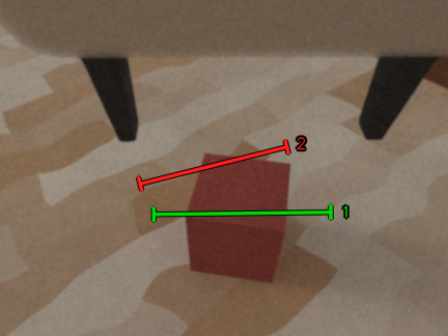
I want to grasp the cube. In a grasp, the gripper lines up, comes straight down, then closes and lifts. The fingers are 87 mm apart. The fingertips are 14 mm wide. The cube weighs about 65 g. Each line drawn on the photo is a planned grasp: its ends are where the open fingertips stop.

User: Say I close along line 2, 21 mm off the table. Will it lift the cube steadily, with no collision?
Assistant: No.
